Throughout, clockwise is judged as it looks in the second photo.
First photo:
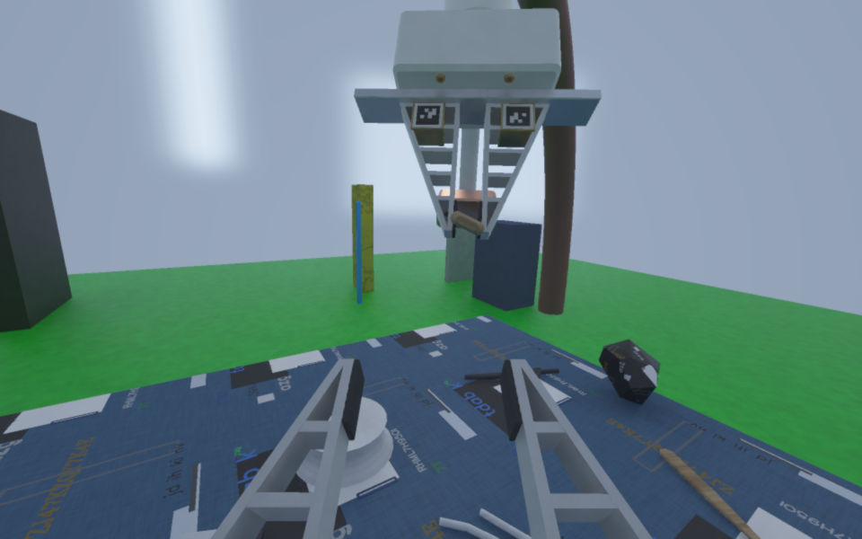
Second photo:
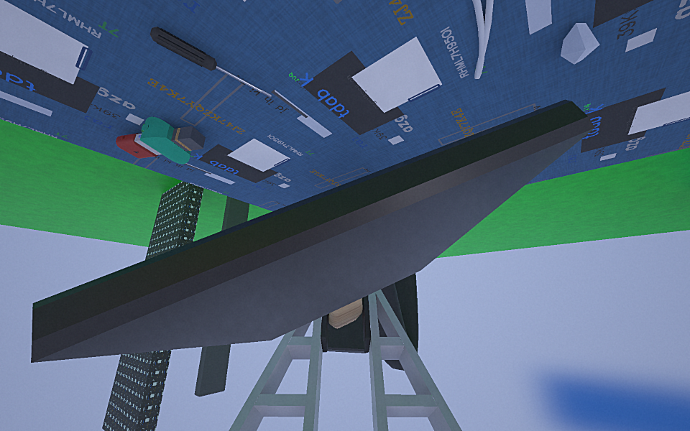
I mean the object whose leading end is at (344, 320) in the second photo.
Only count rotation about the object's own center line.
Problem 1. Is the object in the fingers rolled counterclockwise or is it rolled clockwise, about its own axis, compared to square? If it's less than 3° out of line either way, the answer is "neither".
counterclockwise
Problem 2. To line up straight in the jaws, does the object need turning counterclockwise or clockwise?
clockwise
